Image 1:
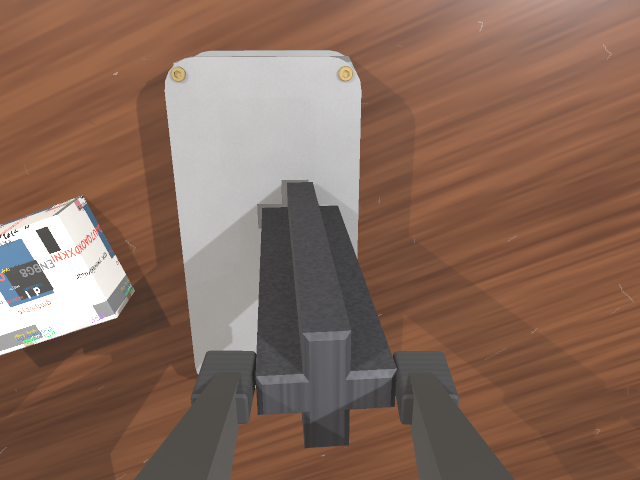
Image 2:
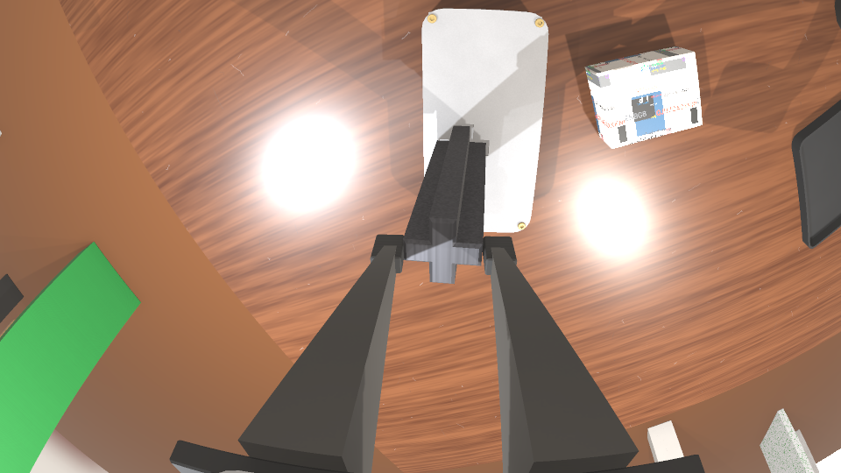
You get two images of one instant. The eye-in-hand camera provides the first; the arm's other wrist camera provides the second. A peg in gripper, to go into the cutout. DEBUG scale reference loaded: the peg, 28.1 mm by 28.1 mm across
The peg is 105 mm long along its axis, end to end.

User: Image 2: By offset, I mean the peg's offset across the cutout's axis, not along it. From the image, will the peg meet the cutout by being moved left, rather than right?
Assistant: No
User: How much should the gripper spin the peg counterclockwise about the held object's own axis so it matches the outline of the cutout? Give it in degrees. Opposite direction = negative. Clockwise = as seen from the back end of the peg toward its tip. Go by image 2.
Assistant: 0.0
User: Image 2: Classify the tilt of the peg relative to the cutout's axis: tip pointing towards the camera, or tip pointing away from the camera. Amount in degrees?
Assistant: Towards, 0.1°
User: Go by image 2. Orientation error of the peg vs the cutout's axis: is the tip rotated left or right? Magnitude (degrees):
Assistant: Right, 5.4°
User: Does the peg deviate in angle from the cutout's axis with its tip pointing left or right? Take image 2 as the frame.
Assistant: Right
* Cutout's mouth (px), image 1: (295, 216)
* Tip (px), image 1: (300, 217)
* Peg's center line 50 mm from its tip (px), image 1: (309, 275)
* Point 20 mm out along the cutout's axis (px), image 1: (292, 236)
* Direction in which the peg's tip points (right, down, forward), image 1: [-0.08, -0.37, 0.92]
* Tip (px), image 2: (461, 148)
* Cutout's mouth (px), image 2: (464, 147)
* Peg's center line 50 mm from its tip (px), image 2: (454, 185)
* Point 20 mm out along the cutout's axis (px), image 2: (465, 160)
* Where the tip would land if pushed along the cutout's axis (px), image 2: (461, 147)
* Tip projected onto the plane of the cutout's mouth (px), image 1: (300, 216)
